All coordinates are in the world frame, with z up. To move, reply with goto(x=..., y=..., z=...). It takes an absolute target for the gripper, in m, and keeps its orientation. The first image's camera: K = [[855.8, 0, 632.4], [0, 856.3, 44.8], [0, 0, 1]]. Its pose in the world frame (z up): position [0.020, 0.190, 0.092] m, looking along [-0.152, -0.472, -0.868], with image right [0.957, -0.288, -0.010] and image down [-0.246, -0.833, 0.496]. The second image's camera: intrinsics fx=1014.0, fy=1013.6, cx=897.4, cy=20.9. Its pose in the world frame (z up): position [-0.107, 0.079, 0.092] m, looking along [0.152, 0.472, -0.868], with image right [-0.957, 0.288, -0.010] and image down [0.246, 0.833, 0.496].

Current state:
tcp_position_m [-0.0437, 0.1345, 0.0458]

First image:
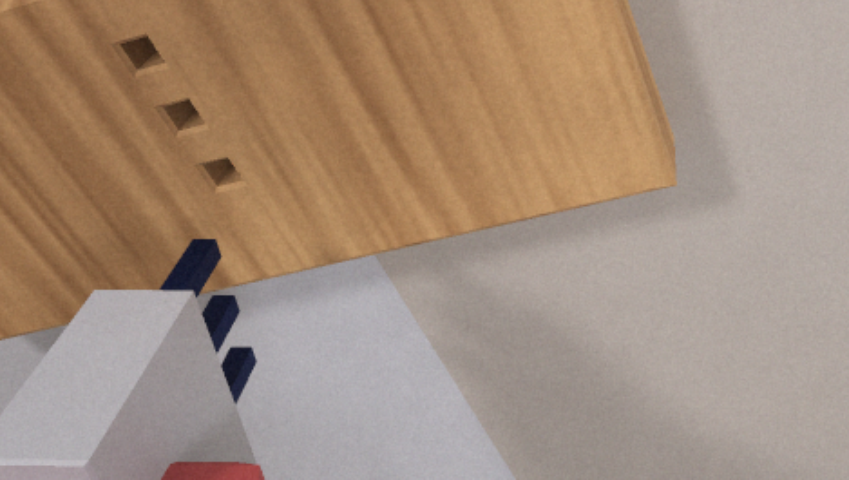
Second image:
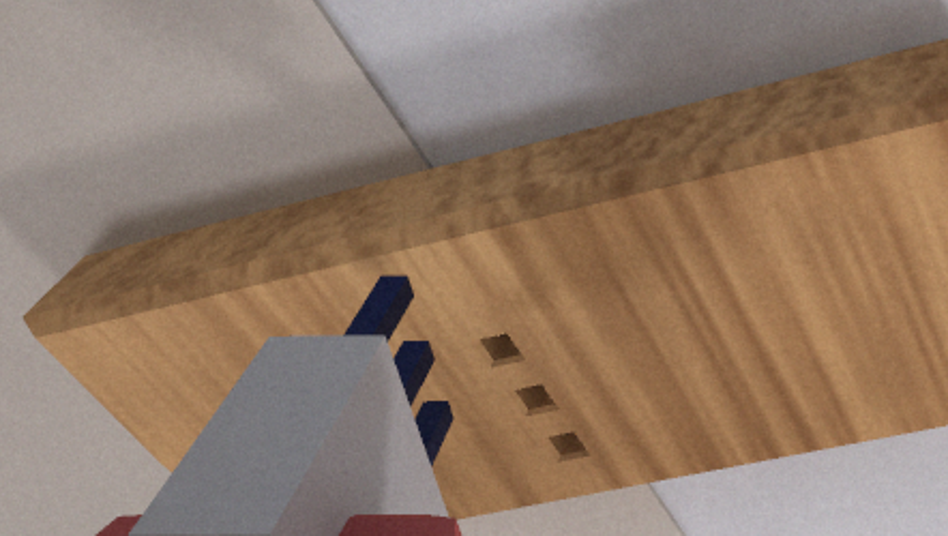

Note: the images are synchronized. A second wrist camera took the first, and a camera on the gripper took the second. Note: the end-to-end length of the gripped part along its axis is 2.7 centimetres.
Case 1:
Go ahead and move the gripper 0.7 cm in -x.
goto(x=-0.0507, y=0.1345, z=0.0458)
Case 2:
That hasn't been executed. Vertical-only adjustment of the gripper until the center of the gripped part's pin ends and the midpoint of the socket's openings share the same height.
goto(x=-0.0437, y=0.1345, z=0.0366)
